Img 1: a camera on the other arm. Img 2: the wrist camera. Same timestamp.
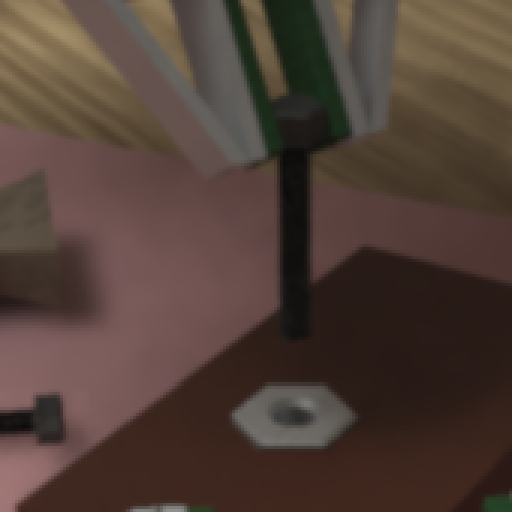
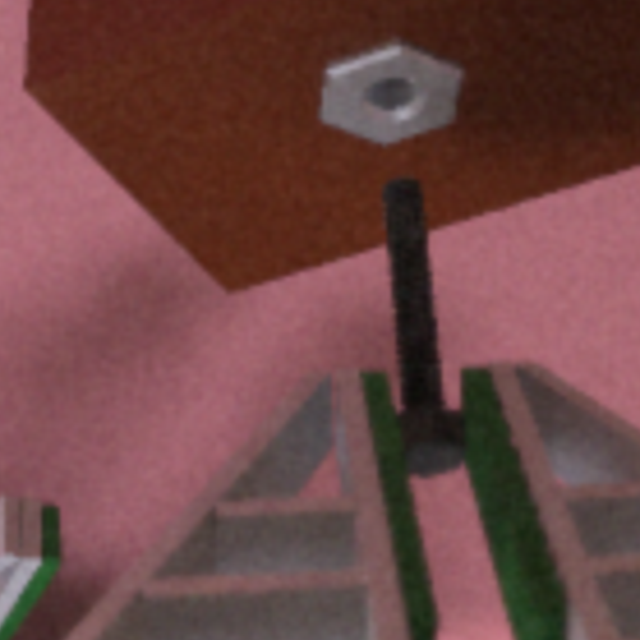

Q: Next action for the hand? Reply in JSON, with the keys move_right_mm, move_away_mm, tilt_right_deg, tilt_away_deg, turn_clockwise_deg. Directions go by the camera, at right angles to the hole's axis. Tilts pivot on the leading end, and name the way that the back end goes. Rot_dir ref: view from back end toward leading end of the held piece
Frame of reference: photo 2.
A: {"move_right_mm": -0.1, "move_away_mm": -0.1, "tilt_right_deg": 0, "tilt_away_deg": 0, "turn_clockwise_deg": 0}
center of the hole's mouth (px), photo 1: [294, 411]
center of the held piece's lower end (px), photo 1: [295, 334]
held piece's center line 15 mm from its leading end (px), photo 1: [294, 181]
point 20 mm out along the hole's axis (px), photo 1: [294, 214]
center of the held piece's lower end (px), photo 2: [402, 187]
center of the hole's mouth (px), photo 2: [391, 100]
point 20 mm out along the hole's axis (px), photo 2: [415, 327]
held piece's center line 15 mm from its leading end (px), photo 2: [419, 367]
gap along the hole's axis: 8.1 mm
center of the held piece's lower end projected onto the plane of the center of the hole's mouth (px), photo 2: [393, 100]
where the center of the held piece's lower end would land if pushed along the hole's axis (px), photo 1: [295, 411]
